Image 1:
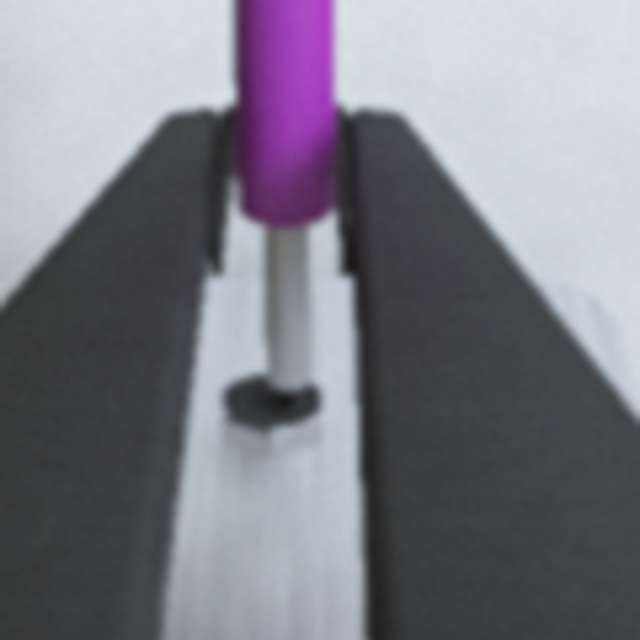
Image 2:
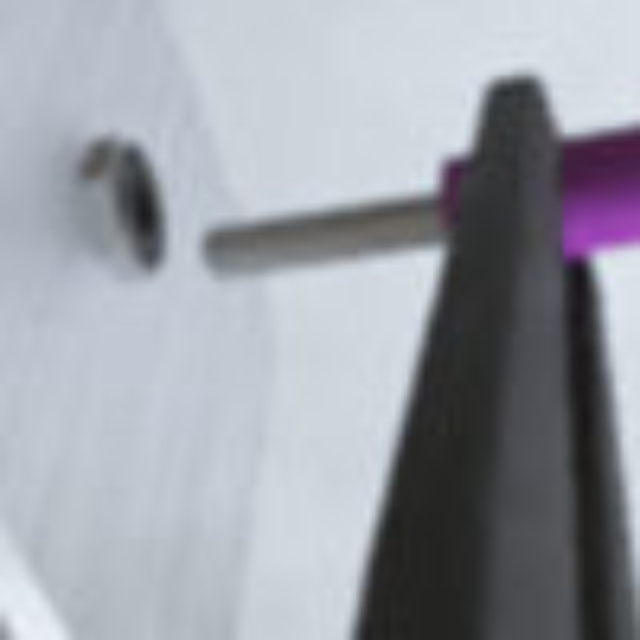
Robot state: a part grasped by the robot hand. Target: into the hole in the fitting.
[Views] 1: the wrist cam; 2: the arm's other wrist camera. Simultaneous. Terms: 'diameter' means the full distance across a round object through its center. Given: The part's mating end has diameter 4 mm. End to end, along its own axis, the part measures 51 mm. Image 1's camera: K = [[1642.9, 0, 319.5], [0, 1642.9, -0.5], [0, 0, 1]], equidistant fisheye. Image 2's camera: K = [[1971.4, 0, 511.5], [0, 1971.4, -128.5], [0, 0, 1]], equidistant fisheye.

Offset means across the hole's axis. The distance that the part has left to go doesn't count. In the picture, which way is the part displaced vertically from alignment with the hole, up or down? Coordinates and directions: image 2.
Down

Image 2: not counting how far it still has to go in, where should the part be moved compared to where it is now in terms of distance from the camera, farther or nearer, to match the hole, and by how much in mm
farther, 3 mm

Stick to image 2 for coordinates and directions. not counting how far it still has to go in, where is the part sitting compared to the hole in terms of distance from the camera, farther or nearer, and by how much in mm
nearer, 3 mm

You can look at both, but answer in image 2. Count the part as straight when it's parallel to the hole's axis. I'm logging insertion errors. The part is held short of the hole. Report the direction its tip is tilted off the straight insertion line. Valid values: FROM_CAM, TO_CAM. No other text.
FROM_CAM

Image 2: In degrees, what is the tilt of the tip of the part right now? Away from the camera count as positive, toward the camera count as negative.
+2°

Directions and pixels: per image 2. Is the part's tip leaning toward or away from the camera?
It's leaning away from the camera.
